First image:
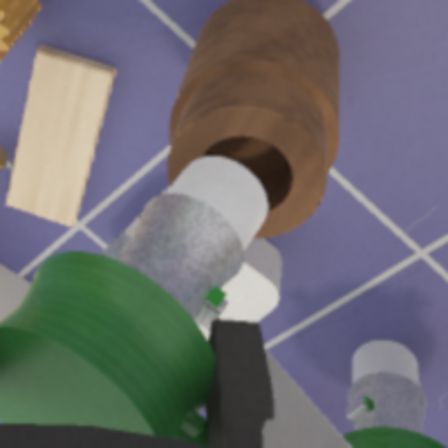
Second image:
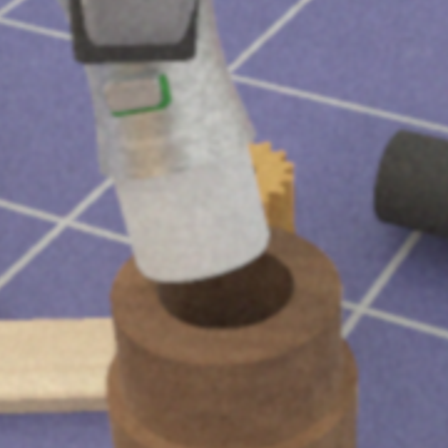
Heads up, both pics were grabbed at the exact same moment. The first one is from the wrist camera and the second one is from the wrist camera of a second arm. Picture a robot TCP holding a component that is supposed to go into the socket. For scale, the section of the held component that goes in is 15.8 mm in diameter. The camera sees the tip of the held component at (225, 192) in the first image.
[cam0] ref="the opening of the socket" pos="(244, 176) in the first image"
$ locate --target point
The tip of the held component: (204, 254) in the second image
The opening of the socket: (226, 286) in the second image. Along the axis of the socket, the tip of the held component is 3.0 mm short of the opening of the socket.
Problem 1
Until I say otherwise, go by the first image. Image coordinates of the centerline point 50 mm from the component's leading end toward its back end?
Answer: (65, 409)

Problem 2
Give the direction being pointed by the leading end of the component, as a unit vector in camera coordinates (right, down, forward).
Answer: [0.55, -0.53, 0.64]

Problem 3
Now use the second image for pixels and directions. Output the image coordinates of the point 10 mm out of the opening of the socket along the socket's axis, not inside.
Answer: (221, 216)

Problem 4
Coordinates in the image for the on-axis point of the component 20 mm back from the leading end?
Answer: (162, 90)

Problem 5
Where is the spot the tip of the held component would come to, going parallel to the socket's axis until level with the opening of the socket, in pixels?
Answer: (206, 275)

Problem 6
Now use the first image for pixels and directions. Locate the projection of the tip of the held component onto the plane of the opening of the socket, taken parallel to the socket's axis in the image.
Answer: (227, 183)

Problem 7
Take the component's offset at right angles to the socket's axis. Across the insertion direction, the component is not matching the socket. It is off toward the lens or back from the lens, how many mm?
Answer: Back from the lens, 2.0 mm.

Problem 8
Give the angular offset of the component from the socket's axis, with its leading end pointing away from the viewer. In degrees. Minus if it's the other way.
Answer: -9

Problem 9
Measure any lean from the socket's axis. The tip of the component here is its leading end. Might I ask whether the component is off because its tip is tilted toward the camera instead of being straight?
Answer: Yes

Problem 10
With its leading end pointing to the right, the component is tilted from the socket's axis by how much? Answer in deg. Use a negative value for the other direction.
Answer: 17

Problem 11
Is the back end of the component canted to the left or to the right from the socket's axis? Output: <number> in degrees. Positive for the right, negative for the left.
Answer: -17

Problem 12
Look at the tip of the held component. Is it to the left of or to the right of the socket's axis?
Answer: left

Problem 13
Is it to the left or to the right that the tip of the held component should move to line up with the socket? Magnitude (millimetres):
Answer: right, 2.6 mm
